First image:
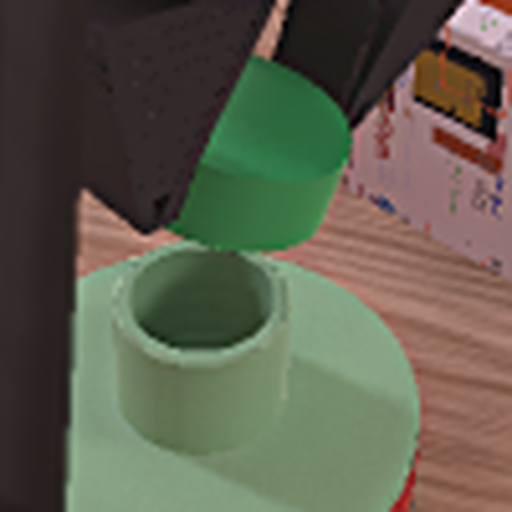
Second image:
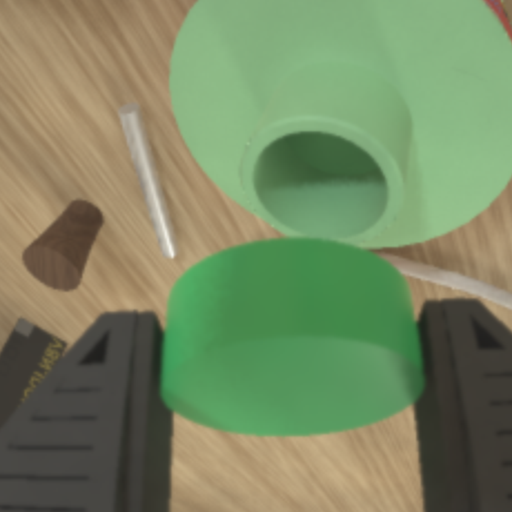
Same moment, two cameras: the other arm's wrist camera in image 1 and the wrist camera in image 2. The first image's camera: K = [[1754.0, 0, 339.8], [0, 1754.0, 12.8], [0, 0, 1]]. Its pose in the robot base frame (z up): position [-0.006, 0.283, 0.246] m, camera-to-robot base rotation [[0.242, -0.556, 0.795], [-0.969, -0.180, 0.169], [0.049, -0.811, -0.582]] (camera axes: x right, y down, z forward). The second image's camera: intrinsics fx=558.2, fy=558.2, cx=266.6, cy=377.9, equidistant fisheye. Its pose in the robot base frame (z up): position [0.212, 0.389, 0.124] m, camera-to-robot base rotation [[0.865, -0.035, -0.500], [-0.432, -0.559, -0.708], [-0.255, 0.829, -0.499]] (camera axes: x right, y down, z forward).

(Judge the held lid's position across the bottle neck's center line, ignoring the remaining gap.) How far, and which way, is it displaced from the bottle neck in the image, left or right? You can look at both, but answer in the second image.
1.1 mm right

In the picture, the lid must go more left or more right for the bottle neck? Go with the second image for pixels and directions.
More left

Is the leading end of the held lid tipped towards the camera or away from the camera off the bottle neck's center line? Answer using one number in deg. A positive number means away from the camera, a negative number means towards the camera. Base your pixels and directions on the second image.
-5

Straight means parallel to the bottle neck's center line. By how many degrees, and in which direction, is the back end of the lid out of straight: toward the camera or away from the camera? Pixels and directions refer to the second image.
5°, away from the camera

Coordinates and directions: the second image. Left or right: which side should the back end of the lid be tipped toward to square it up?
Left

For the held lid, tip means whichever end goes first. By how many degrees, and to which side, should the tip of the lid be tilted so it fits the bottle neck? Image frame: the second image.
17° to the right
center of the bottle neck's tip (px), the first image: [202, 297]
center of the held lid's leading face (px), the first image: [215, 180]
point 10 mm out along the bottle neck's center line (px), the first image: [202, 249]
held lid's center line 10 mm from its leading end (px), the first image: [236, 124]
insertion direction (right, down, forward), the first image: [-0.05, 0.81, 0.58]
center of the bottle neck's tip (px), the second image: [319, 188]
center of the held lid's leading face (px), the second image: [289, 310]
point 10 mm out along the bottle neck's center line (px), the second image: [306, 229]
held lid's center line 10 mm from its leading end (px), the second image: [292, 378]
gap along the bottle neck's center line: 24.3 mm
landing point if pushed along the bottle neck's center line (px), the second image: [323, 198]
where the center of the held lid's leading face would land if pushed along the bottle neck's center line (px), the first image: [214, 300]

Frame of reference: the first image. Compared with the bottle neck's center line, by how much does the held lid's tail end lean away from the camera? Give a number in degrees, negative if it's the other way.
+6

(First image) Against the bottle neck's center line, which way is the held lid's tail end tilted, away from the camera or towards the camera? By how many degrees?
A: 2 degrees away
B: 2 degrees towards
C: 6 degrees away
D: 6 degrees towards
C

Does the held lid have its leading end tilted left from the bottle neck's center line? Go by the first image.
yes
